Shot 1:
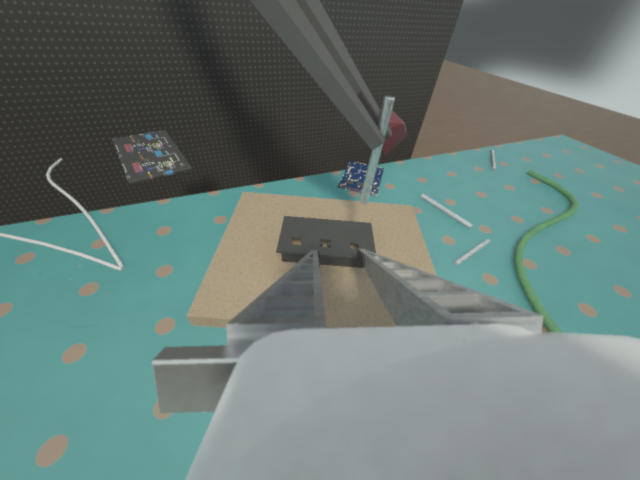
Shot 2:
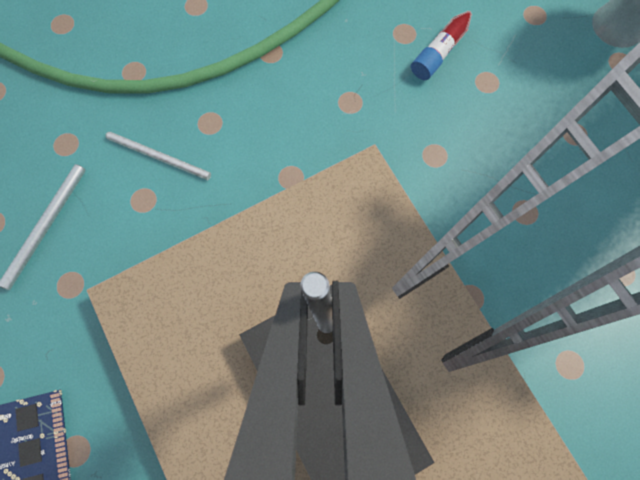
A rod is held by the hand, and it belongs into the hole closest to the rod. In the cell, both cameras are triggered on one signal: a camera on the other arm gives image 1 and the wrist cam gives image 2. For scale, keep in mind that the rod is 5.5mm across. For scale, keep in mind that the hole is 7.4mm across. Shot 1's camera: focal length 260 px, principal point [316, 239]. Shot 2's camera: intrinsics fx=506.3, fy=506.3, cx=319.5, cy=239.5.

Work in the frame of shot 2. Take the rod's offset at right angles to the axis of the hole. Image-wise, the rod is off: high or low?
Low
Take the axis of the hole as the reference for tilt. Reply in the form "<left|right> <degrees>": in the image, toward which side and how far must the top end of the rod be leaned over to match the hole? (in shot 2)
right 3
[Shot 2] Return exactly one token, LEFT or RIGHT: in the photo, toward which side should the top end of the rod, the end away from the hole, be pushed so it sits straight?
RIGHT
